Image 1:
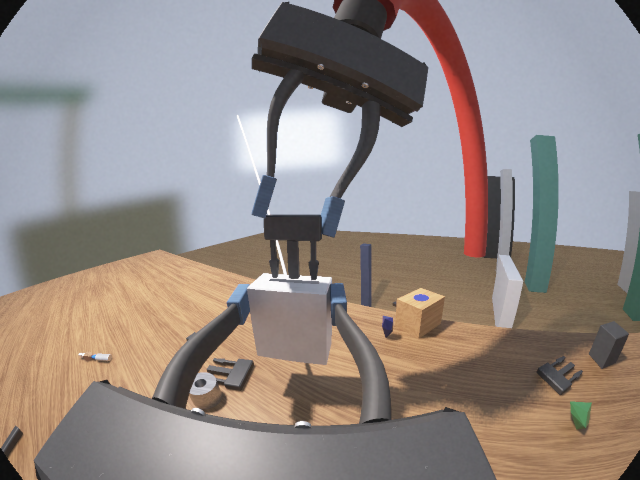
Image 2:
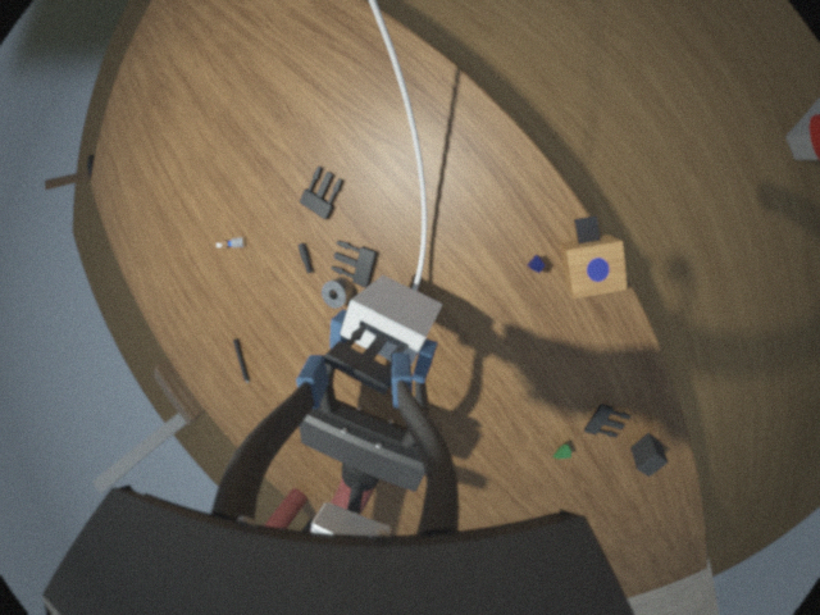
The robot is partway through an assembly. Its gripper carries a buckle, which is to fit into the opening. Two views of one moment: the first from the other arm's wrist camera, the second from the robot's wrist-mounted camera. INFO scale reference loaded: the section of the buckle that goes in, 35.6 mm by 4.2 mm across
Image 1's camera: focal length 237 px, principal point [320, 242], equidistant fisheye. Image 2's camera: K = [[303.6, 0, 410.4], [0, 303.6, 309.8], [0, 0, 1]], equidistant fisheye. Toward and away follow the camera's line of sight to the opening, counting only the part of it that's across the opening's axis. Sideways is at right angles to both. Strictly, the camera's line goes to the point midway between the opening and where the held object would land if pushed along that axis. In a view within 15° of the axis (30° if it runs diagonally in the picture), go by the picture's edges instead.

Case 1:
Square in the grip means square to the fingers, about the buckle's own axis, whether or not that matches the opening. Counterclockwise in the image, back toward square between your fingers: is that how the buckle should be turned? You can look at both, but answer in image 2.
Yes
